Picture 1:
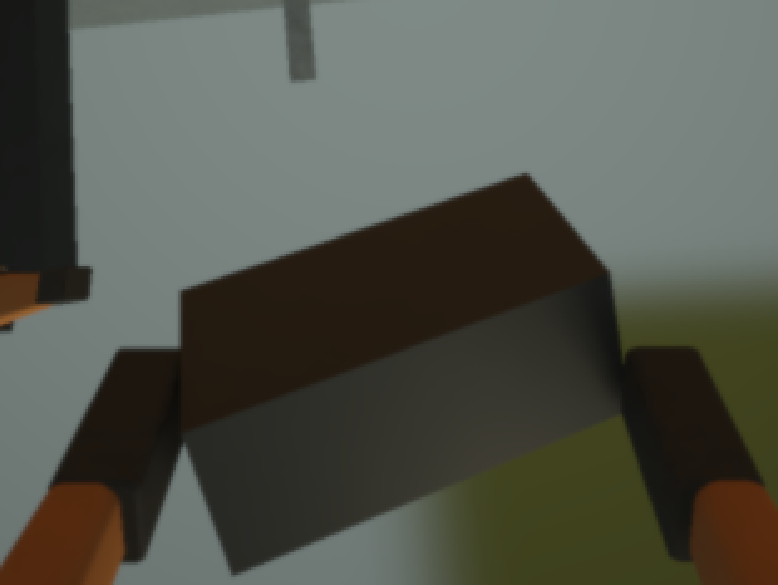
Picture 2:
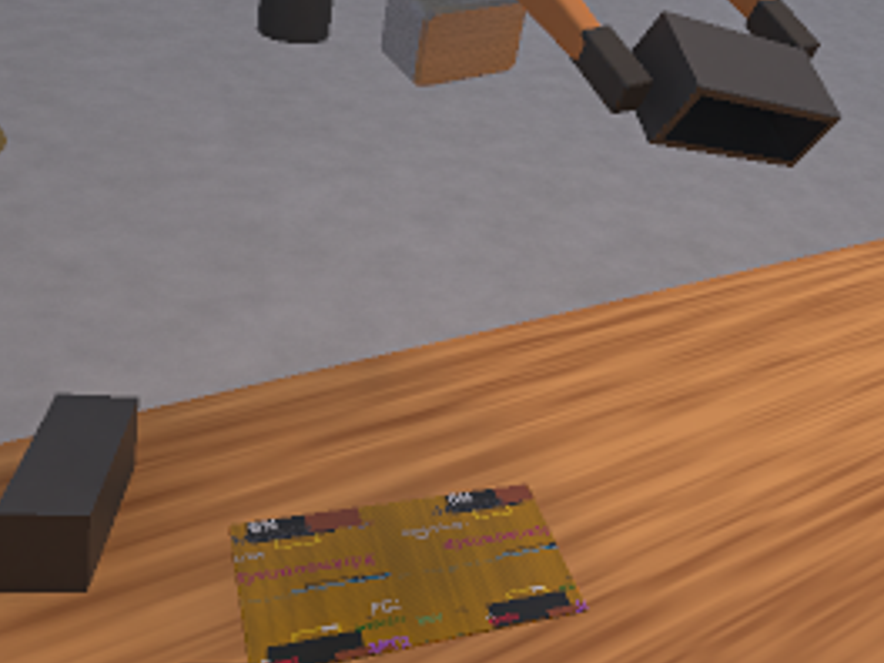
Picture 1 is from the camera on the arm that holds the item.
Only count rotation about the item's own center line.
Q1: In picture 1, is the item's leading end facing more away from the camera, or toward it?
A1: away
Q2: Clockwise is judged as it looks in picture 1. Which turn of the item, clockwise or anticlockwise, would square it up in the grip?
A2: clockwise
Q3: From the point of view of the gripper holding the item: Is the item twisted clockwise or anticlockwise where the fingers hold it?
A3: anticlockwise
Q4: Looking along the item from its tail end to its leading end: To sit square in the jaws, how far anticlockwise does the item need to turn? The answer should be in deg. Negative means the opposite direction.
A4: -12
